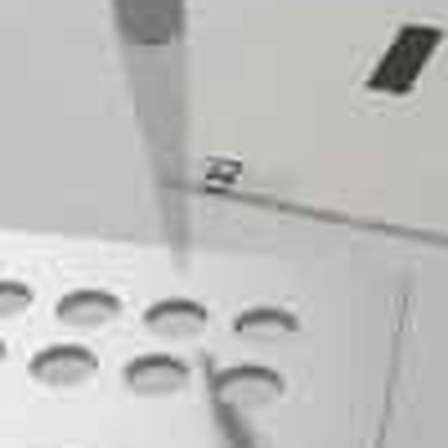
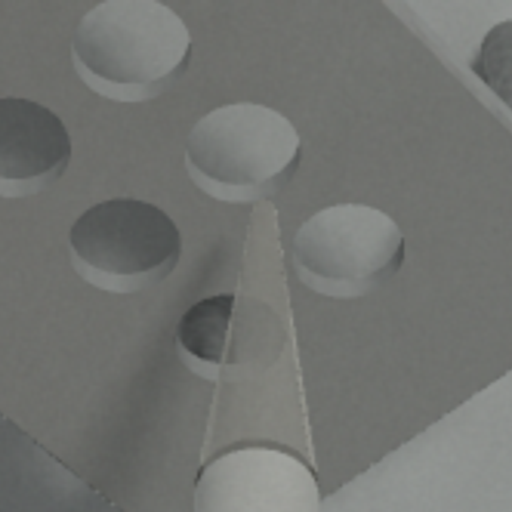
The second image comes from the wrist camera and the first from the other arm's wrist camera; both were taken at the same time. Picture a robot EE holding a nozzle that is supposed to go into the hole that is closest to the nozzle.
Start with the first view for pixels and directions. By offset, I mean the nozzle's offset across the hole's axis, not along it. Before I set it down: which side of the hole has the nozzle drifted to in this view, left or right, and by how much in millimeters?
Right, 1.0 millimeters
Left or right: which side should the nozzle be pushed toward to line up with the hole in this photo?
left
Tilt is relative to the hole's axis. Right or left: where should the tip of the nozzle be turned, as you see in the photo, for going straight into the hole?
left
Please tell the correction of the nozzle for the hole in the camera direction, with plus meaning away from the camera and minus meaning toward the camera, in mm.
-0.8 mm
